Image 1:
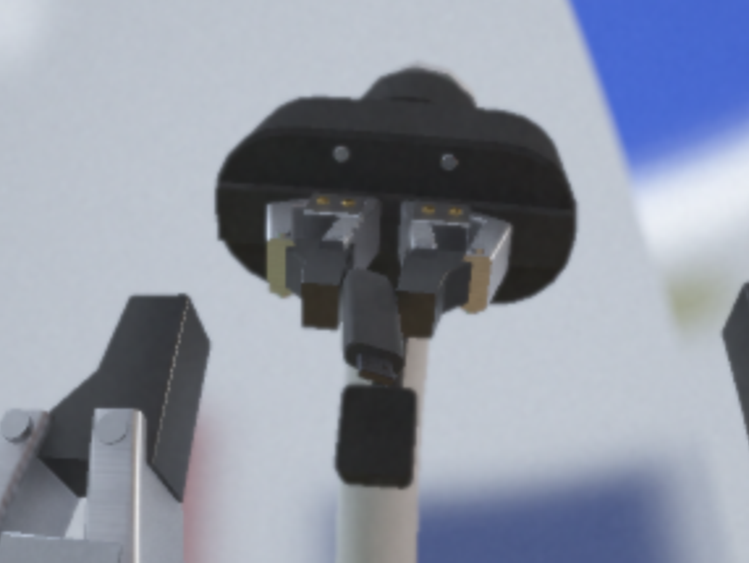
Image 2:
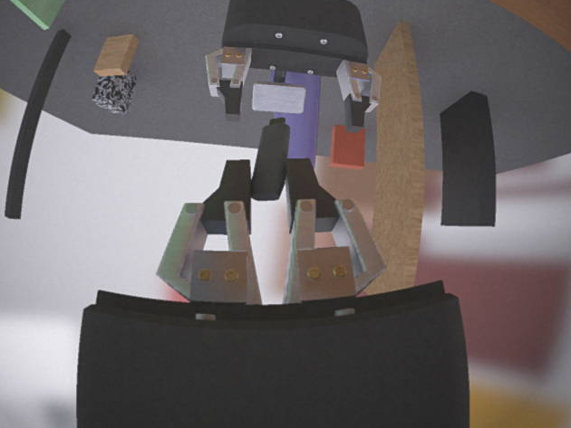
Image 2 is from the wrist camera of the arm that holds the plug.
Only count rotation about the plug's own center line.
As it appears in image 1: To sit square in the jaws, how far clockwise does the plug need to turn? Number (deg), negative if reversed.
-19

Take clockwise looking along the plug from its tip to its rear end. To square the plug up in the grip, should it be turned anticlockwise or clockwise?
Anticlockwise

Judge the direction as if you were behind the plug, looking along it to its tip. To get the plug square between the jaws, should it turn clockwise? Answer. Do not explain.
Yes
